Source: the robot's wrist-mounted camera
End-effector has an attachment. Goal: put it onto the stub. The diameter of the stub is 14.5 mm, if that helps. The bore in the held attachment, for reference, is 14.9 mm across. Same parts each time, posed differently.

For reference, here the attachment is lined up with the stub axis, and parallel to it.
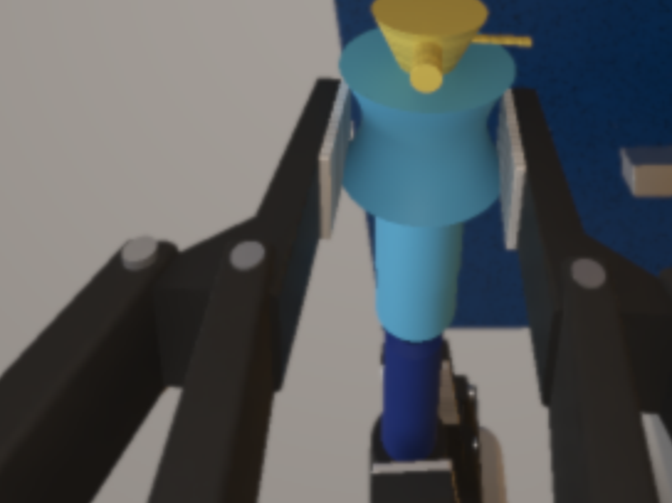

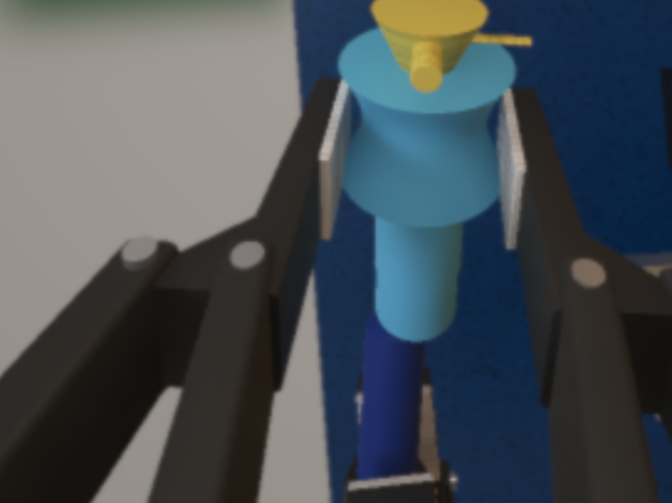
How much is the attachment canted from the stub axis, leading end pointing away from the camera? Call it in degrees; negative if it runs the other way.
17

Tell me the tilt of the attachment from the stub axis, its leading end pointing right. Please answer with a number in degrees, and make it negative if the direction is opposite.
1

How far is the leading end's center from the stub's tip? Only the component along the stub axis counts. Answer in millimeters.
3 mm

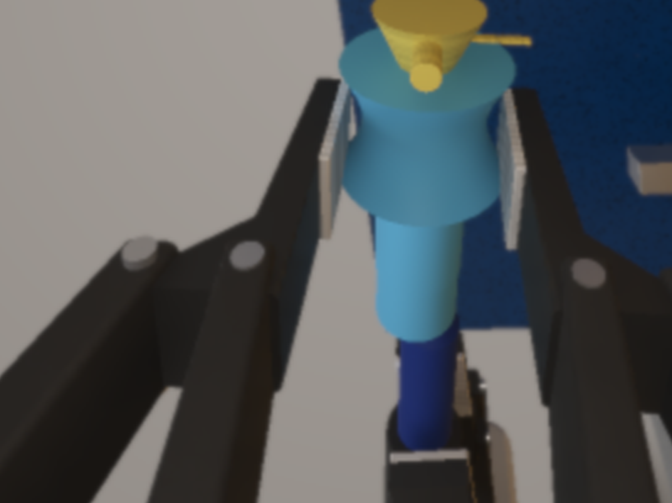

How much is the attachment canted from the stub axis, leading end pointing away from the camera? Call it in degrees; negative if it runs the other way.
0

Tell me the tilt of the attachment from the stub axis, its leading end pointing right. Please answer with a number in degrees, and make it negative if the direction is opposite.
0

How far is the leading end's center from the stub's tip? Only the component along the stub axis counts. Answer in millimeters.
6 mm

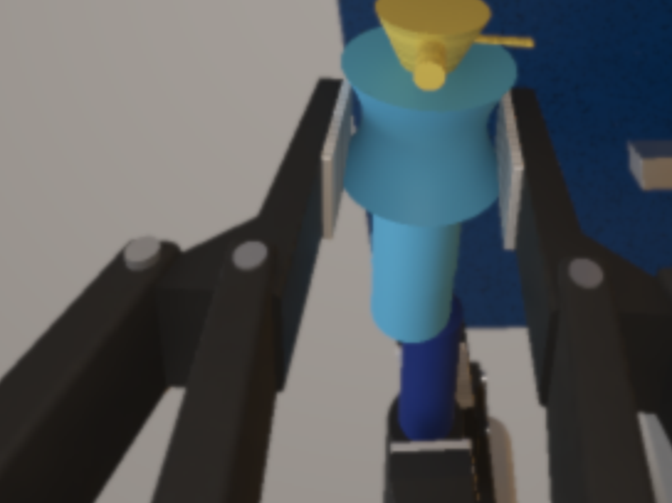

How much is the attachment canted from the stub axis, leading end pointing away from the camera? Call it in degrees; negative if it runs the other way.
0

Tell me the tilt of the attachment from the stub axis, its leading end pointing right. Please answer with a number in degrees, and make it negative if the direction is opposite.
-1

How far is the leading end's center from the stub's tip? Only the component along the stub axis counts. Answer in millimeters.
1 mm

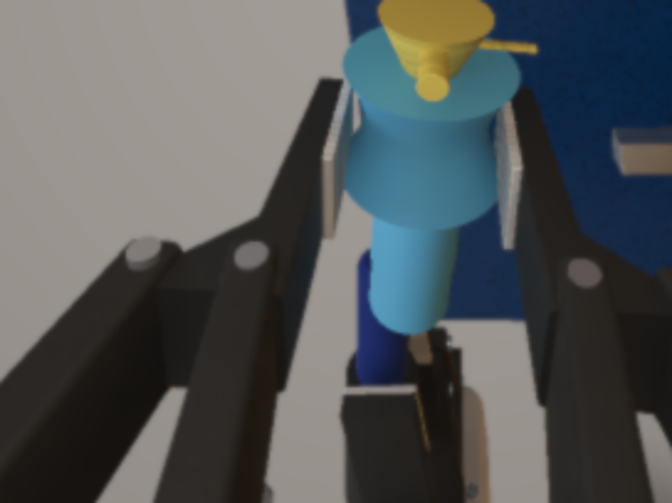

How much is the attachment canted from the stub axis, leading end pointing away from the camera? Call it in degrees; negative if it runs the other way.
3

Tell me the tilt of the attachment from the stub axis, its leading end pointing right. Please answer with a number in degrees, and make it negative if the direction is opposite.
-2

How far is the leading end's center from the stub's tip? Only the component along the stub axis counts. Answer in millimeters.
1 mm

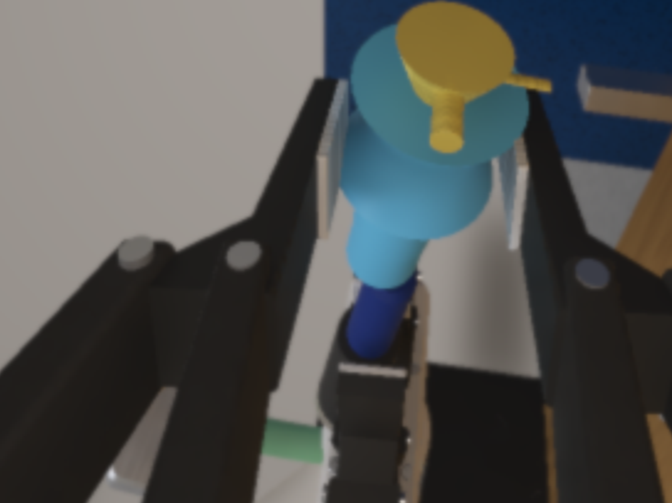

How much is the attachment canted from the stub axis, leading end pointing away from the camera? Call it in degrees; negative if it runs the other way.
0

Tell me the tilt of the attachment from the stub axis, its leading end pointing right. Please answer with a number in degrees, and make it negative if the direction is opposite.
0

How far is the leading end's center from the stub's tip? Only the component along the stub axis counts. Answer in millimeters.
12 mm

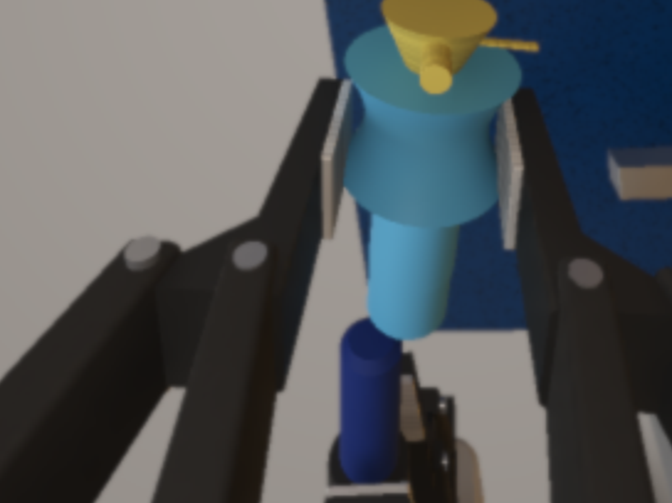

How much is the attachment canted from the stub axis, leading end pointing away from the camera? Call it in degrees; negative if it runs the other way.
0

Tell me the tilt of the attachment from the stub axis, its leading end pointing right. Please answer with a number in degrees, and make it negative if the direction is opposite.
-3

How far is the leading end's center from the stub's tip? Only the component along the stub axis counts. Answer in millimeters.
2 mm

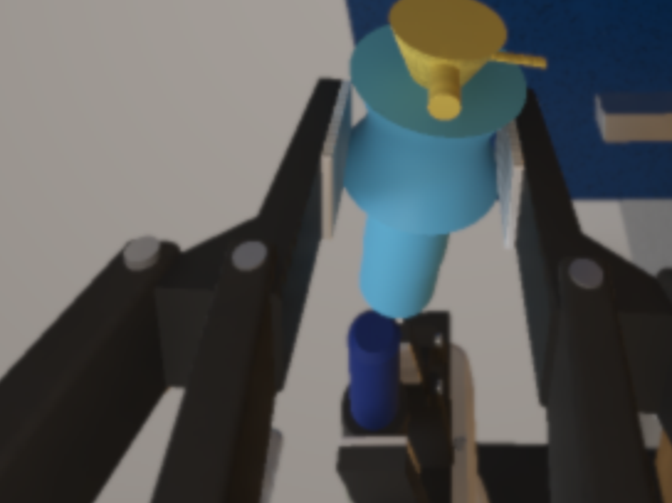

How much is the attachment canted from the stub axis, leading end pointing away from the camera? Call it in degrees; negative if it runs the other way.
-3

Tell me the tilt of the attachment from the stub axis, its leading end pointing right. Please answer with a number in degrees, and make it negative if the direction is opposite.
-7

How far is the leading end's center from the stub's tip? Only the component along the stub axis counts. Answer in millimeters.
24 mm
